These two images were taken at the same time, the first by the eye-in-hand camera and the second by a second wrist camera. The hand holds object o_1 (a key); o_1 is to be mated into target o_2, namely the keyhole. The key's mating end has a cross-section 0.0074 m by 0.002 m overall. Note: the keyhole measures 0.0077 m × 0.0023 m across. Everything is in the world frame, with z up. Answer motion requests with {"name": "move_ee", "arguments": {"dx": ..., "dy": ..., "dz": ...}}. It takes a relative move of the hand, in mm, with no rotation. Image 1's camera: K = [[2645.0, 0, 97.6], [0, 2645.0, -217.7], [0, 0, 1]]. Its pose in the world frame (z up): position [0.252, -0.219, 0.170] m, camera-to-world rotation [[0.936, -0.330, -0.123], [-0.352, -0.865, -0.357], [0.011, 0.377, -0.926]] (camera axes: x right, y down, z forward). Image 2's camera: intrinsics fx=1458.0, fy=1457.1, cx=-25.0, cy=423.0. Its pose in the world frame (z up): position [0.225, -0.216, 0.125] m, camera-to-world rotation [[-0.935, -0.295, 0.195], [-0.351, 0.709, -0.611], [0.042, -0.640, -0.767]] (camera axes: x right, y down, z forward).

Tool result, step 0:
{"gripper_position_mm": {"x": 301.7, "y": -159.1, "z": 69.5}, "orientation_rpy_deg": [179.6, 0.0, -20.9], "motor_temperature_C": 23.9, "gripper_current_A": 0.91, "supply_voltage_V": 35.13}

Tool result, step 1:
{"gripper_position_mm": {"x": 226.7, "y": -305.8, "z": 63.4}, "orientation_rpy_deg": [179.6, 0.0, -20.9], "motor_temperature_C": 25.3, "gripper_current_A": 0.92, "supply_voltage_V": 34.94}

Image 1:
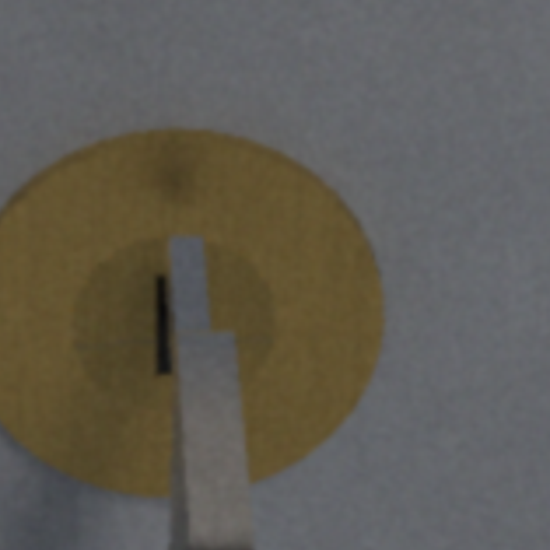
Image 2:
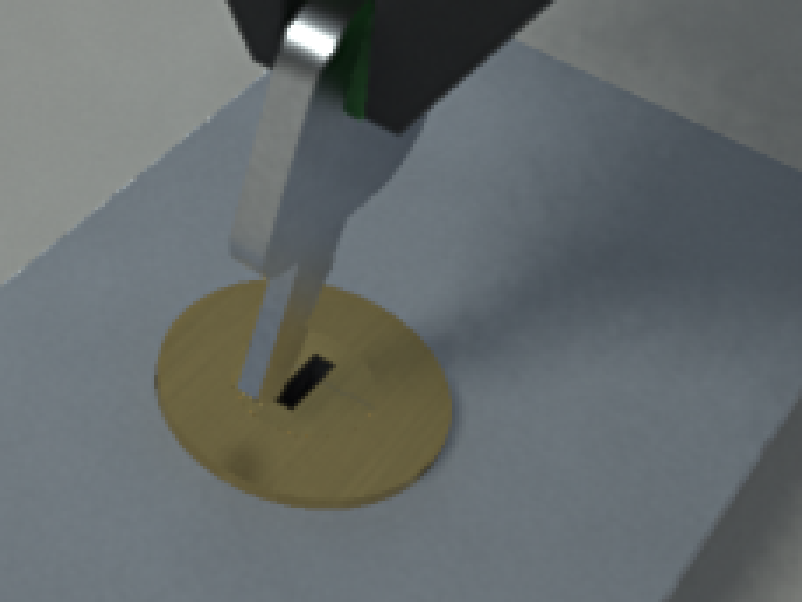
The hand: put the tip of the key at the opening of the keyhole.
{"name": "move_ee", "arguments": {"dx": -3.0, "dy": -7.2, "dz": -4.5}}

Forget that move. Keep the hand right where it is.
{"name": "move_ee", "arguments": {"dx": 0.0, "dy": 0.0, "dz": 0.0}}
